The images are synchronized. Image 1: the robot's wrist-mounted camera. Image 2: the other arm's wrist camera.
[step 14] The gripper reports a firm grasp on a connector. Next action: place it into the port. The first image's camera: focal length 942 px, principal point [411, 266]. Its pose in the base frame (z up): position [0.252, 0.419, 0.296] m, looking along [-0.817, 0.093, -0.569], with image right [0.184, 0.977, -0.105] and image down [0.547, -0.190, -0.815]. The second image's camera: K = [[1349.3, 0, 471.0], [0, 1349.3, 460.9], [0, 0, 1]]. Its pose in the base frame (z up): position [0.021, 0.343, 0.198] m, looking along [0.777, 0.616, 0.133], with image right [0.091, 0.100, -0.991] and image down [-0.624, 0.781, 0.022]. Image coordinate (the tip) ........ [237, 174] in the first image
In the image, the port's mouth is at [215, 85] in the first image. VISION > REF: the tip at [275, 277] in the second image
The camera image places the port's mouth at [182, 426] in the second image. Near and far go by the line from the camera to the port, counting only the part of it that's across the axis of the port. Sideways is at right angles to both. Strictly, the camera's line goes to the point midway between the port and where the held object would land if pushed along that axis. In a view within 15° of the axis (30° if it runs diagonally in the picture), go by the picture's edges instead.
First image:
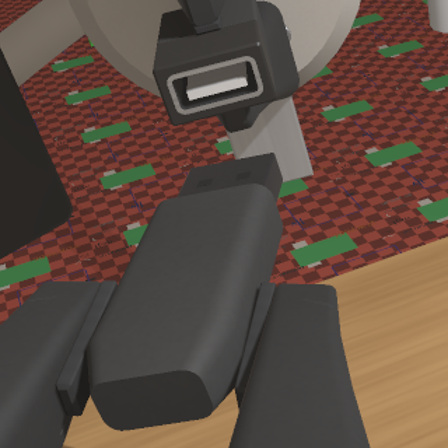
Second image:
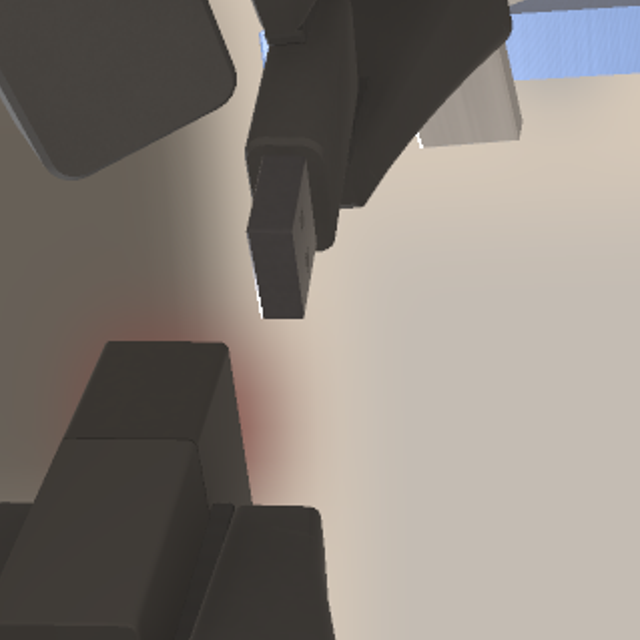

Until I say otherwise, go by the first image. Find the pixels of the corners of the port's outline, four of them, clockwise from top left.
[170, 80], [250, 59], [259, 90], [181, 110]

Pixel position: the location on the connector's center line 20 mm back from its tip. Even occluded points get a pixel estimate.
[207, 252]

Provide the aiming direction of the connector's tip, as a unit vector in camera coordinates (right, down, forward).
[0.02, -0.55, 0.84]

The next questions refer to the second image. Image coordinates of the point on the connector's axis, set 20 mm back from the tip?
[299, 153]

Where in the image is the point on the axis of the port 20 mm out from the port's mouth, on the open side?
[225, 300]

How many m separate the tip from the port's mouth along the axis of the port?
0.0273 m

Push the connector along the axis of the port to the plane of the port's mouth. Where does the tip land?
[226, 444]

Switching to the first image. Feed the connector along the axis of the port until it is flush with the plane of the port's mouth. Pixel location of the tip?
[233, 102]

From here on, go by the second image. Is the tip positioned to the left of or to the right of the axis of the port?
right

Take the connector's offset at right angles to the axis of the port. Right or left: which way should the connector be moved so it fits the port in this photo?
left

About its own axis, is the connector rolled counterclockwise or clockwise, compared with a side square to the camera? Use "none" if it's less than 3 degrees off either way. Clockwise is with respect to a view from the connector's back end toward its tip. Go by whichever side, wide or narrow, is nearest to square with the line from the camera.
clockwise

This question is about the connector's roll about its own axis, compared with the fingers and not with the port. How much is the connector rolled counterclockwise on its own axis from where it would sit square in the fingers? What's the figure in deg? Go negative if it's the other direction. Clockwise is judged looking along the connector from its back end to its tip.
11.3

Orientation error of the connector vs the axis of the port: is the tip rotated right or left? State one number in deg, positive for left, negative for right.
-4.1

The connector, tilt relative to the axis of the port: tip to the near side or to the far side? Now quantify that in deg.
10.9 degrees to the far side

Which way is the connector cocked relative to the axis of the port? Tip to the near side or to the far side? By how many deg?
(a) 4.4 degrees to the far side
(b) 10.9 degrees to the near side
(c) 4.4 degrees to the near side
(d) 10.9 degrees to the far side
d

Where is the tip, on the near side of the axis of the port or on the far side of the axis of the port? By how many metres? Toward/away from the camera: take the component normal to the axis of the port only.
0.0004 m to the far side

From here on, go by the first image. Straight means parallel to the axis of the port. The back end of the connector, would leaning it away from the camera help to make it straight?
No

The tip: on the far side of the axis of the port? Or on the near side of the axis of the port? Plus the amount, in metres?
0.0029 m to the far side
